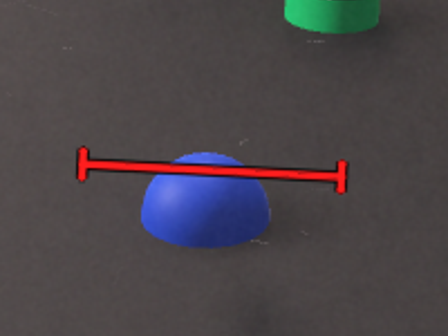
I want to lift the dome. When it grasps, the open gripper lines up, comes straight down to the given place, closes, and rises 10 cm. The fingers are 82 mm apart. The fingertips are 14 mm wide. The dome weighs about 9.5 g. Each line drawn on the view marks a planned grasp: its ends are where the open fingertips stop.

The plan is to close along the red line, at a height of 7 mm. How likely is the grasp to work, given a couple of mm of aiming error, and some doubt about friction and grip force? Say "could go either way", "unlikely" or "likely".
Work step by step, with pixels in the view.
Open fingertips: (82, 164) and (341, 176)
Way in: clear.
The fingers overlap it by 9 mm from their tips.
They meet a corner or a slope.
That's too steep for friction to hold.
Answer: unlikely
